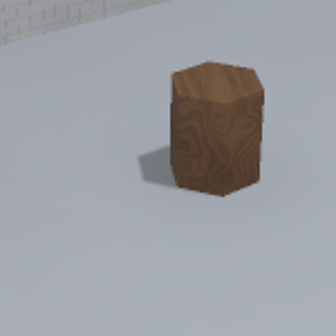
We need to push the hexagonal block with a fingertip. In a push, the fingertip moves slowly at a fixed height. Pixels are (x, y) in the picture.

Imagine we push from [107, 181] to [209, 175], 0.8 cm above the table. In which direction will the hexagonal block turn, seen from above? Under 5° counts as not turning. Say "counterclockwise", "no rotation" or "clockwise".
counterclockwise
